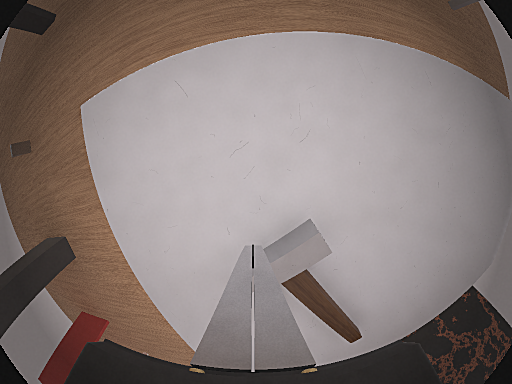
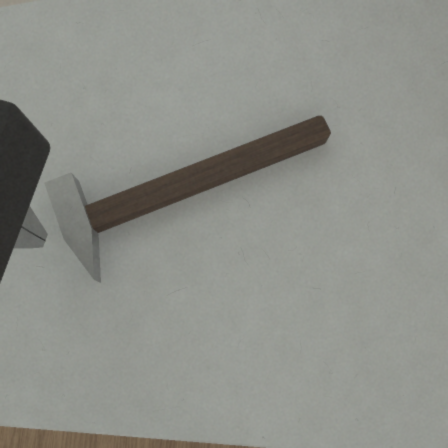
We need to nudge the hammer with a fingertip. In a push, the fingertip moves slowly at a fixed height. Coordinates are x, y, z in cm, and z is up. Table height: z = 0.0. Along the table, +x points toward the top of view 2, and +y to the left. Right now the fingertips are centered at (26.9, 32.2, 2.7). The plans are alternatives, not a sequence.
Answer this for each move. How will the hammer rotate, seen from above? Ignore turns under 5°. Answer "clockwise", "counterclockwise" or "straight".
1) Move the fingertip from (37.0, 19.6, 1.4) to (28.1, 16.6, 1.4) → clockwise
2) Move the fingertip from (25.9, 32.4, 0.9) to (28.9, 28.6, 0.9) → straight
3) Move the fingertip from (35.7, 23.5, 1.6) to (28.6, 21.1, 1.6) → clockwise
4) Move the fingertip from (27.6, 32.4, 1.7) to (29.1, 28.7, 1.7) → straight
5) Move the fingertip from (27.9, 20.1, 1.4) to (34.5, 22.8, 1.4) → counterclockwise
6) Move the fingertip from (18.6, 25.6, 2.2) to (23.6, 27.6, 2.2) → straight
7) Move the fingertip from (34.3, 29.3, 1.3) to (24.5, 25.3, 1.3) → clockwise
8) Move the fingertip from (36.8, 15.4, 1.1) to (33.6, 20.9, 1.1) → straight
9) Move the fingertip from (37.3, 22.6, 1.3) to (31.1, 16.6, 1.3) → clockwise
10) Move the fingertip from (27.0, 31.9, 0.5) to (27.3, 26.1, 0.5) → counterclockwise
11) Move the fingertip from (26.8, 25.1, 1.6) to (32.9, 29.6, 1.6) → counterclockwise
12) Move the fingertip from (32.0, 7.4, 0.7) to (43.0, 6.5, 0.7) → counterclockwise
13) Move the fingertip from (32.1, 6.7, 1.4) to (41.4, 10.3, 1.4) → counterclockwise
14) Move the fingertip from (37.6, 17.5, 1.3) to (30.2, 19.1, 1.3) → clockwise
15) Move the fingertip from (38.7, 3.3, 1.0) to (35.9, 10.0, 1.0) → straight
